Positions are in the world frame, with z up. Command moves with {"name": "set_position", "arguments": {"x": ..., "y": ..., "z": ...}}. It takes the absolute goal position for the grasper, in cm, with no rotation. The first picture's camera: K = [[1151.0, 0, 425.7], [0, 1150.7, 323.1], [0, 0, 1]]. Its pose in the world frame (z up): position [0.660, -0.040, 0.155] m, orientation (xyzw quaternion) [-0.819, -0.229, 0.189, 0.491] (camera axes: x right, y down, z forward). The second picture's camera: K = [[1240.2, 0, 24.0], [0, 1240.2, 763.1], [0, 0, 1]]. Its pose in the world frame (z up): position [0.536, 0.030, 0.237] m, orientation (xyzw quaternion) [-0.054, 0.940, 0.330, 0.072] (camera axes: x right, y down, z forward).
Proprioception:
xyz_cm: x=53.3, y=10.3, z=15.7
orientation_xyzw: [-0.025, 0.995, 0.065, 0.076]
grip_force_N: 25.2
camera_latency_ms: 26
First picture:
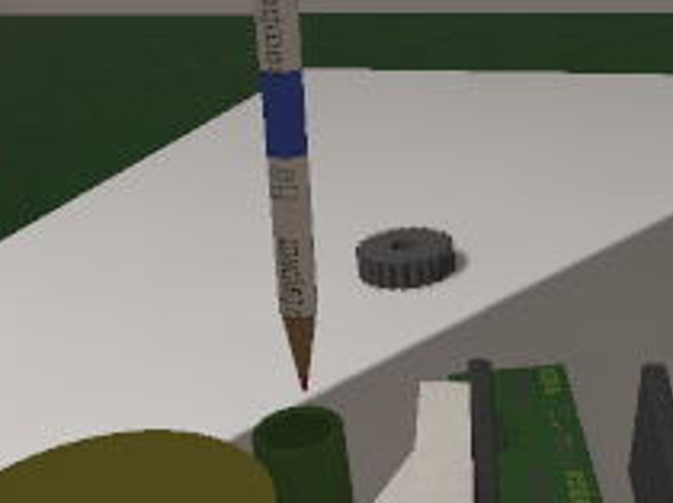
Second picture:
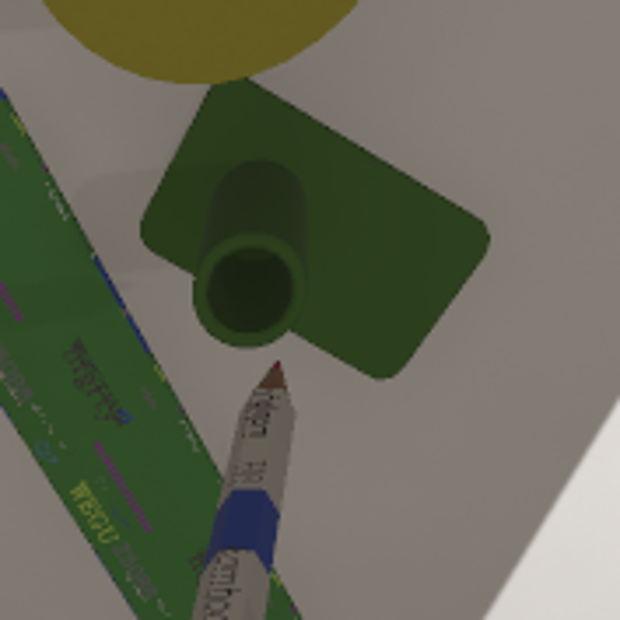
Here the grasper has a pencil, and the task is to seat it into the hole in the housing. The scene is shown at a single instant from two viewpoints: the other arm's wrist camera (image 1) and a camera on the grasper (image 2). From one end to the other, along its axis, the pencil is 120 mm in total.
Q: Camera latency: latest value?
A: 26 ms

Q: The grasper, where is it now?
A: x=53.3, y=10.3, z=15.7
